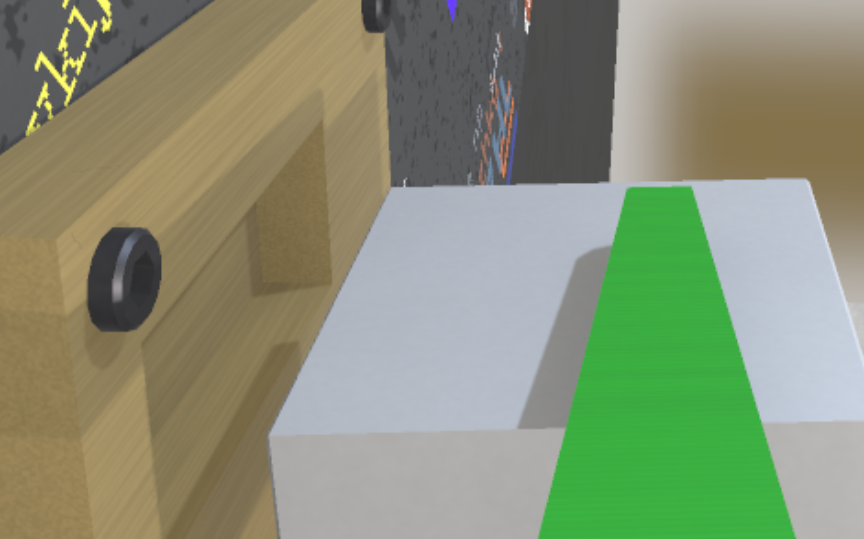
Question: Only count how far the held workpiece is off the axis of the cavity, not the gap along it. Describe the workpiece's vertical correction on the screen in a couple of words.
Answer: Move it up
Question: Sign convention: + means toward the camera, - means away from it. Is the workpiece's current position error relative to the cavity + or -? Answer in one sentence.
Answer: The error is +.
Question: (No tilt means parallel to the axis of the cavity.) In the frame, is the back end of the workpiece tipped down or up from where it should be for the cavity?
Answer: up
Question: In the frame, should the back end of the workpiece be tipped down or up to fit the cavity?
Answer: down
